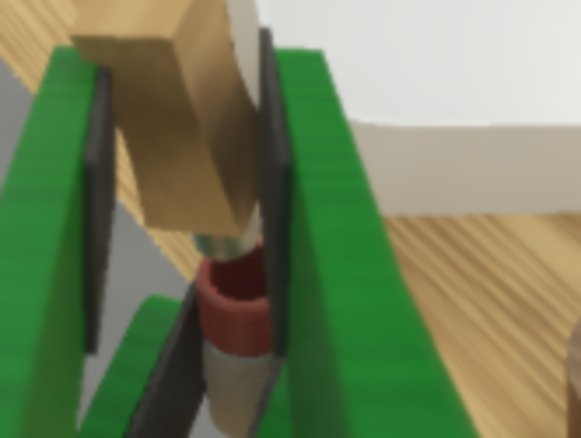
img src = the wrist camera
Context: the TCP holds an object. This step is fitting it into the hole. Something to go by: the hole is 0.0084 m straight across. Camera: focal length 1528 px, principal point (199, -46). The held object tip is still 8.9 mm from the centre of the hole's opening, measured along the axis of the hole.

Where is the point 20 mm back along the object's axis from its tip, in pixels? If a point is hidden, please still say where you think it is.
(178, 95)

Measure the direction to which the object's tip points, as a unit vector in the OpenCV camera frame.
[0.26, 0.79, 0.56]

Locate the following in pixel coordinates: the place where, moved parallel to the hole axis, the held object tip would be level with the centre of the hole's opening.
(233, 292)

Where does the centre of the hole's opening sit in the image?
(245, 271)

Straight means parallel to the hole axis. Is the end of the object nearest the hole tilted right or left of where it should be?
right

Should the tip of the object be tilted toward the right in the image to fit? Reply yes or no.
no

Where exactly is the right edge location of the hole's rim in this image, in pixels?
(283, 269)

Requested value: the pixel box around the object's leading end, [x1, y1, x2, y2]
[194, 208, 263, 262]

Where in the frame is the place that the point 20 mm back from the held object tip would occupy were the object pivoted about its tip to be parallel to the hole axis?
(218, 90)

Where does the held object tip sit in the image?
(228, 234)

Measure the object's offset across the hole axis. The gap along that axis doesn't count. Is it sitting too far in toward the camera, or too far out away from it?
Too far in toward the camera

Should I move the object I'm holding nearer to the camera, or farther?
I should move it farther.

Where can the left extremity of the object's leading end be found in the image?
(194, 242)

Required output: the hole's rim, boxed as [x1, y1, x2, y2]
[207, 244, 283, 300]

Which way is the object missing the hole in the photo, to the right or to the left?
It's missing it to the left.

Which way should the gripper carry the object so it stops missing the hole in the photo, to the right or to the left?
It should carry it to the right.
